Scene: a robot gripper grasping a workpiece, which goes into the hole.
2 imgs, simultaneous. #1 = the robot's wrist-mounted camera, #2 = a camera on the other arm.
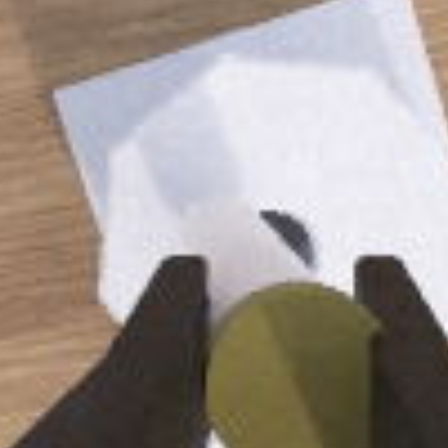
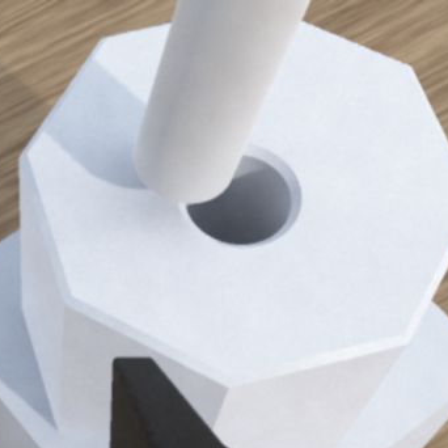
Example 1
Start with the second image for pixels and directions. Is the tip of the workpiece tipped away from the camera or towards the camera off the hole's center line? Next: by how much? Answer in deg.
Towards, 4 degrees

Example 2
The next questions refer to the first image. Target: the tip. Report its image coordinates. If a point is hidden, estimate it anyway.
[221, 236]

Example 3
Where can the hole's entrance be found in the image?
[268, 256]

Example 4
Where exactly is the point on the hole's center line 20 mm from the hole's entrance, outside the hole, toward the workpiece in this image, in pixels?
[266, 275]

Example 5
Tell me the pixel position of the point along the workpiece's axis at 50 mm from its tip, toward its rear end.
[248, 286]

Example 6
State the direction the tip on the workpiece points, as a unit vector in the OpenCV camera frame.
[-0.11, -0.17, 0.98]

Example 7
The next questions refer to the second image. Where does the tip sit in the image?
[181, 165]

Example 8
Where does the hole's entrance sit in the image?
[239, 194]

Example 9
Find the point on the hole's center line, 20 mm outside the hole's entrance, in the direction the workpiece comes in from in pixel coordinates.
[266, 102]

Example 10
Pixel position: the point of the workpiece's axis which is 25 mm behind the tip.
[230, 31]

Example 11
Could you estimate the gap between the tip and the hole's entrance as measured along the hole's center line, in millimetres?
5.1 mm

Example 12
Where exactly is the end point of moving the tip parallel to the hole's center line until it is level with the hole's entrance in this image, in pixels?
[177, 187]

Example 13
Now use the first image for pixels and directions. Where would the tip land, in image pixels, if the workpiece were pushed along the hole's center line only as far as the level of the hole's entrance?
[222, 232]

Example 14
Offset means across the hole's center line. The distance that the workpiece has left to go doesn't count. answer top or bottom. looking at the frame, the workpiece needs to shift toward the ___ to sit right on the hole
bottom

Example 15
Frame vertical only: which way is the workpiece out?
Toward the top
